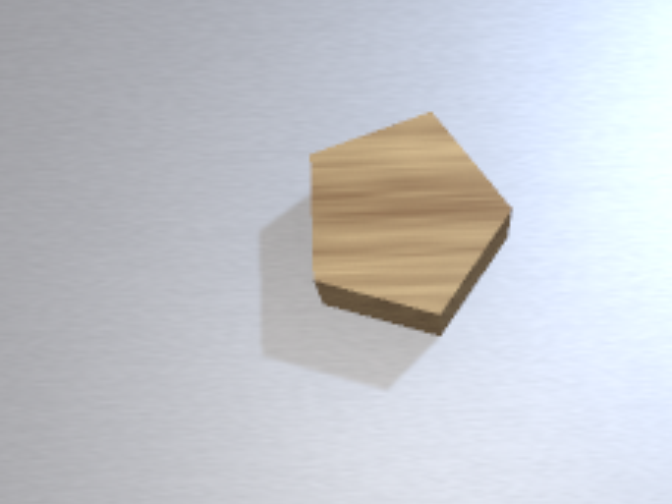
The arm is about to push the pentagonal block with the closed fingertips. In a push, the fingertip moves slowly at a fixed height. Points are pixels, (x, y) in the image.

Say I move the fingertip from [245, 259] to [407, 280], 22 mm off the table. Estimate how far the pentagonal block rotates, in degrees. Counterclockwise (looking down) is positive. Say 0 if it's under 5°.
32
